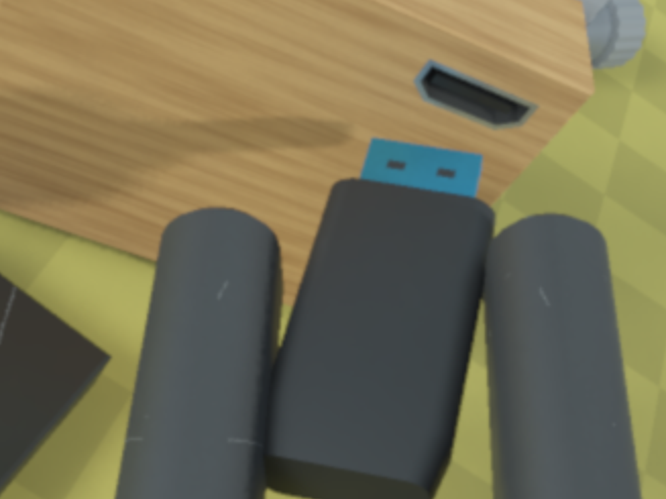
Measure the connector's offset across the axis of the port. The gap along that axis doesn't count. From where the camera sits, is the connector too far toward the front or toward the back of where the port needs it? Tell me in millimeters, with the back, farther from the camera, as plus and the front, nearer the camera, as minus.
+4.6 mm
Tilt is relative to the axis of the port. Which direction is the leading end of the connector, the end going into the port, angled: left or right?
right
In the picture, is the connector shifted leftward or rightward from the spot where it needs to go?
It's shifted leftward.
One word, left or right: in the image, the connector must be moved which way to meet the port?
right
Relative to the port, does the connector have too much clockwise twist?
No.
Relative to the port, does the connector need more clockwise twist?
Yes.
